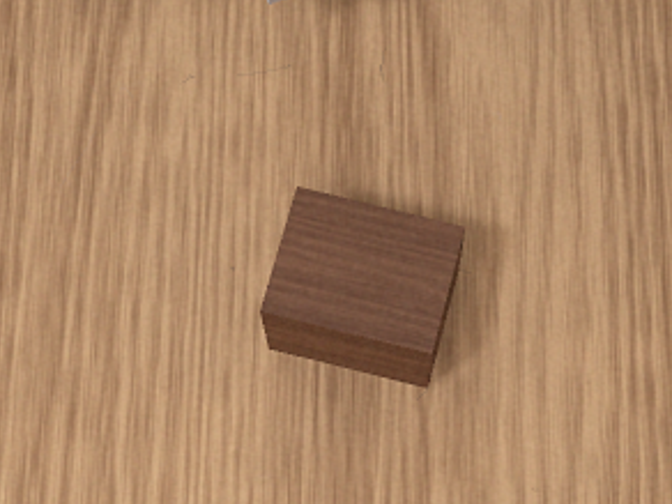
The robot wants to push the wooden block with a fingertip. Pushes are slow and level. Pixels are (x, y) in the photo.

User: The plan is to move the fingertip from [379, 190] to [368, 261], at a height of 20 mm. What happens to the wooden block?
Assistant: It slides along with almost no turn.
